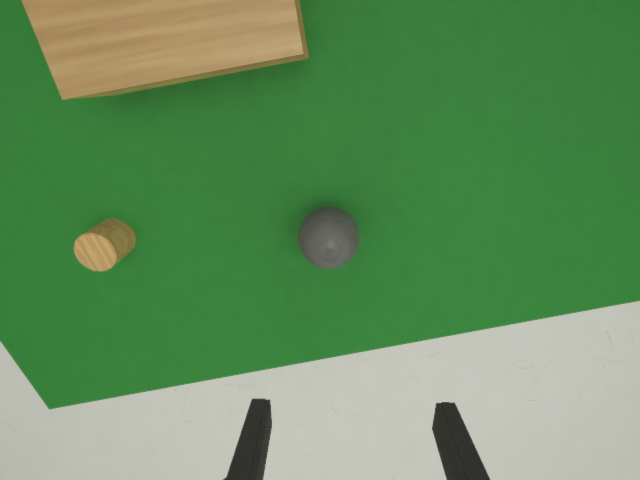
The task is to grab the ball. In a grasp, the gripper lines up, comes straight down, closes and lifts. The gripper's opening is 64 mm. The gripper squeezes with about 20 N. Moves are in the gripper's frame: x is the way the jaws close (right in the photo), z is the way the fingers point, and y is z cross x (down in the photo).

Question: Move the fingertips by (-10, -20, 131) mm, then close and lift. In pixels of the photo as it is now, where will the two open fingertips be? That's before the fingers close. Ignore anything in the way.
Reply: (282, 237) and (374, 238)

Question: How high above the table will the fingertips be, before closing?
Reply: 24 mm

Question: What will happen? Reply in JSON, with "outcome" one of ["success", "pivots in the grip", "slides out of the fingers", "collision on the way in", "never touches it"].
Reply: {"outcome": "success"}

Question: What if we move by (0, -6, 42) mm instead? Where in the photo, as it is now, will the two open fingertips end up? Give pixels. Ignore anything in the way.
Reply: (283, 333) and (413, 335)

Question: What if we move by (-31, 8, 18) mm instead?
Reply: (209, 391) and (351, 393)

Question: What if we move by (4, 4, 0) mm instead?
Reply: (280, 419) and (441, 422)

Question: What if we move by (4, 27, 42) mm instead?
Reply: (293, 385) and (415, 387)

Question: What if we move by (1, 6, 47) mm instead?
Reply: (287, 347) and (412, 349)

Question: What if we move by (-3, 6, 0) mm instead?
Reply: (264, 422) and (423, 426)

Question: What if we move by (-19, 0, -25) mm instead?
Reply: (205, 469) and (394, 474)

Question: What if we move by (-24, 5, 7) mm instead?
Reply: (216, 405) and (369, 408)
